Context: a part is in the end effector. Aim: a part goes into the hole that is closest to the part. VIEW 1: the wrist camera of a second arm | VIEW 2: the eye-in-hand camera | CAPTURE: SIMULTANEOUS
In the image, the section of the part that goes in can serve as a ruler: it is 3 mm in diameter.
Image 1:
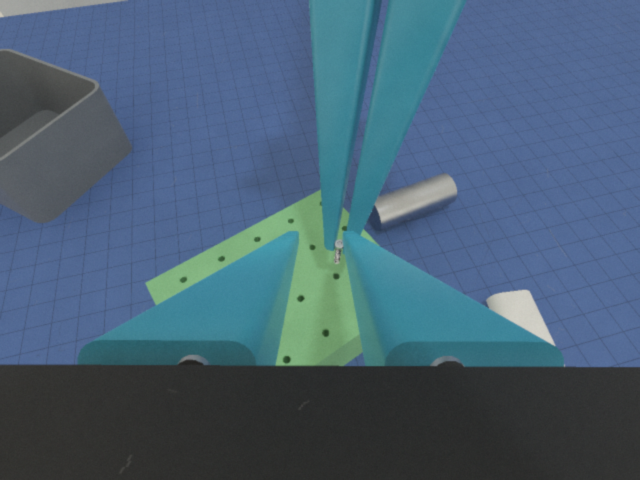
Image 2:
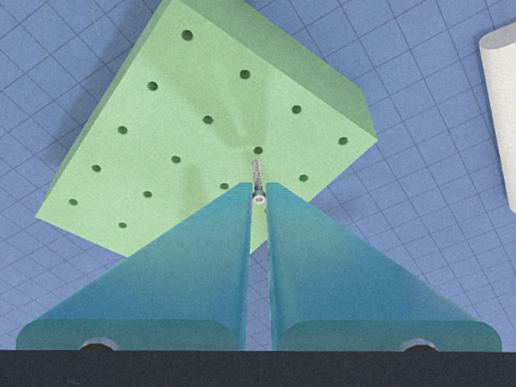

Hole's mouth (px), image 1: (336, 275)
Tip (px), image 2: (255, 161)
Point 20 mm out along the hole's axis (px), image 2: (257, 184)
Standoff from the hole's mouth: 10.3 mm
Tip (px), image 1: (336, 261)
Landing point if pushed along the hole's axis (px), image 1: (336, 271)
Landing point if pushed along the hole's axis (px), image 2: (255, 145)
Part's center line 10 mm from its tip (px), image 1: (338, 252)
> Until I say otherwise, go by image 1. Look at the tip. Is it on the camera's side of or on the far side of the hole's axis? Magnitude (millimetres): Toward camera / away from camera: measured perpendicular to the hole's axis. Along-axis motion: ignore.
3.0 mm to the far side
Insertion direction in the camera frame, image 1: [0.01, 0.56, 0.83]
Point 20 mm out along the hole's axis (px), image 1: (337, 256)
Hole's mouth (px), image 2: (258, 151)
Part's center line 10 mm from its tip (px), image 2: (257, 180)
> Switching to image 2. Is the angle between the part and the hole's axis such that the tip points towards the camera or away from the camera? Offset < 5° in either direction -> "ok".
ok
